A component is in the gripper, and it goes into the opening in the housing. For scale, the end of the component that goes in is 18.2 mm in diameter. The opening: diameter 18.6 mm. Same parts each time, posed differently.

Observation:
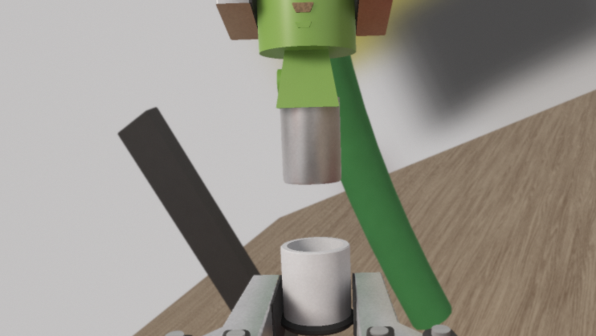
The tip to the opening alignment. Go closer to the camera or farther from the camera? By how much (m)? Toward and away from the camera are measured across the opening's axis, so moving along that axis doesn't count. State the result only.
0.004 m farther
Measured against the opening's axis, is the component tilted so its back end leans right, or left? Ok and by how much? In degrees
0°
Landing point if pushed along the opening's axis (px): (314, 247)

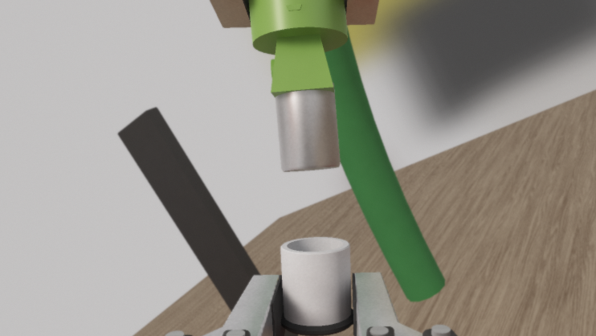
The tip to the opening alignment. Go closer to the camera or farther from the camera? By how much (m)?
0.006 m farther
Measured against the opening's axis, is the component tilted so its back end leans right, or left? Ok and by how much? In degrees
3° left
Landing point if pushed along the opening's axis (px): (314, 248)

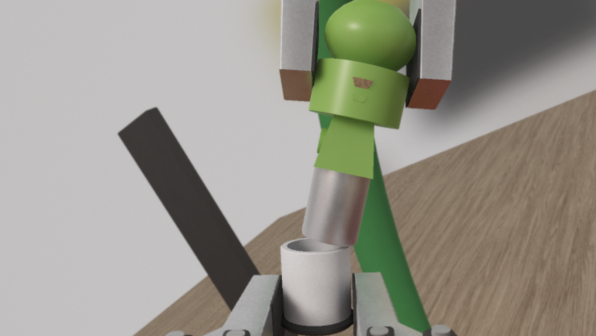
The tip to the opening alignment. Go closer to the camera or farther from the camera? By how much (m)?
0.002 m farther
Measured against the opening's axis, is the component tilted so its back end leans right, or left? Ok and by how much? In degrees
13° right
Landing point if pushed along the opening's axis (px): (329, 245)

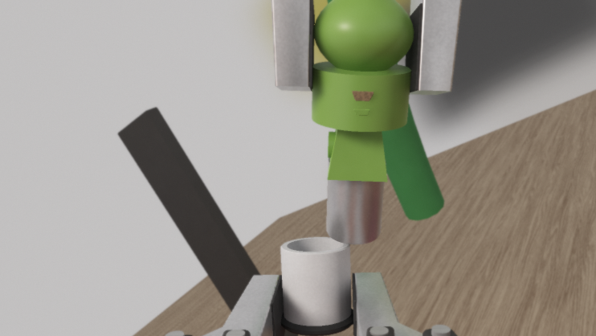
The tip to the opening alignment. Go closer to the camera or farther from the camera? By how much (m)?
0.005 m closer
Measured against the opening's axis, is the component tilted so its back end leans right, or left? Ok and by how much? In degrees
3° right
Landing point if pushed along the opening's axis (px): (353, 240)

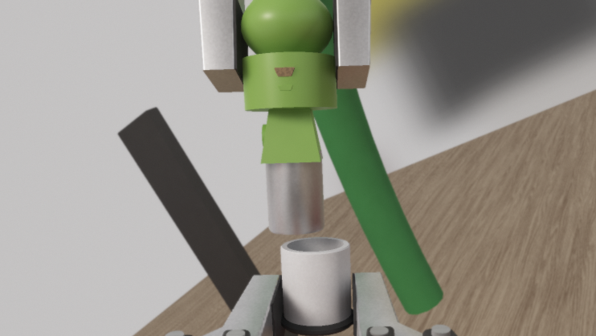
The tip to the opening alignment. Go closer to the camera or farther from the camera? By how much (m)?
0.001 m closer
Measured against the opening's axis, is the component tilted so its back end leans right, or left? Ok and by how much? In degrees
0°
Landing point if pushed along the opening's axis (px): (297, 244)

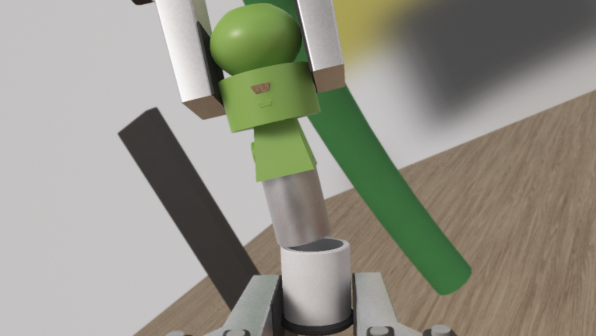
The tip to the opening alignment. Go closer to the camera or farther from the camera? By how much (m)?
0.001 m closer
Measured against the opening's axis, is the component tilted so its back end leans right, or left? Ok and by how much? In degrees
11° left
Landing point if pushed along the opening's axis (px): (305, 244)

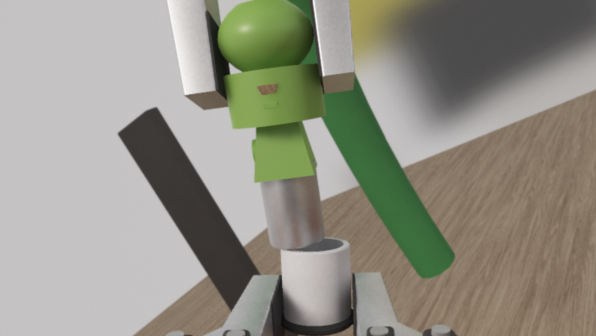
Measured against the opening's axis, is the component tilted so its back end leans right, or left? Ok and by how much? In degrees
6° left
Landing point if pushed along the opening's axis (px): (298, 245)

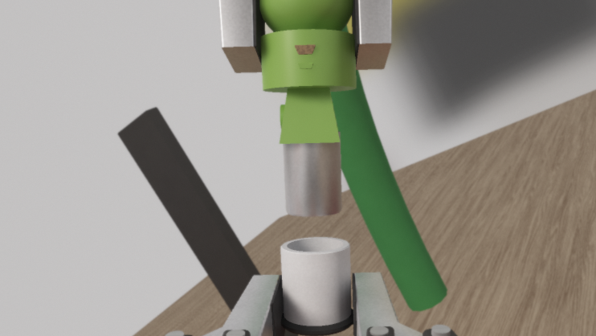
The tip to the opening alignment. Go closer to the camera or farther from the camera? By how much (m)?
0.000 m
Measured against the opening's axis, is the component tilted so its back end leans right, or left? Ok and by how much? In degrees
0°
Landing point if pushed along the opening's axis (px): (315, 244)
